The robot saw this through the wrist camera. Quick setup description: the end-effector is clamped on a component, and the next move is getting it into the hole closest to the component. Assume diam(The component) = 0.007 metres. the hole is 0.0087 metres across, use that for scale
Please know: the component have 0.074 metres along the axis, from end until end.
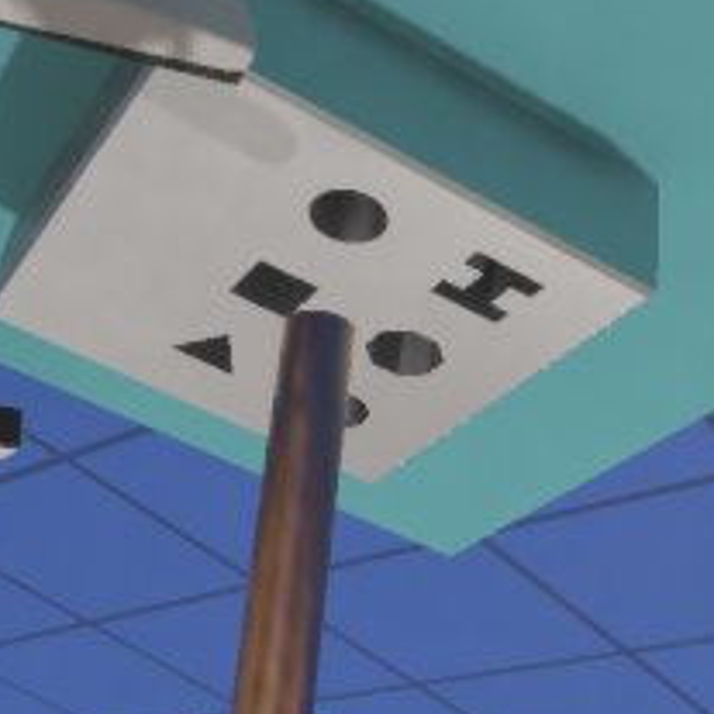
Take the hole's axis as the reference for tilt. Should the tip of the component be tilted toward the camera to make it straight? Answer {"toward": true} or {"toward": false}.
{"toward": false}
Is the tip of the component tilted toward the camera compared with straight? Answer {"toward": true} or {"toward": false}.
{"toward": true}
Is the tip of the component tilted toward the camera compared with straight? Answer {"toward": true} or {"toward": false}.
{"toward": true}
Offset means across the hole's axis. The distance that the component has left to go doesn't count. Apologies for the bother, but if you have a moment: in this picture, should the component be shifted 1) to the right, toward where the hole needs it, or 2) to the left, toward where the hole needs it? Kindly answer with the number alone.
1
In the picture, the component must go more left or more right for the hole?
More right
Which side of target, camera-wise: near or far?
Near.
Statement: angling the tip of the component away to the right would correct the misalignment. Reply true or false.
true
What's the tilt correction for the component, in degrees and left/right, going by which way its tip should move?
4° right
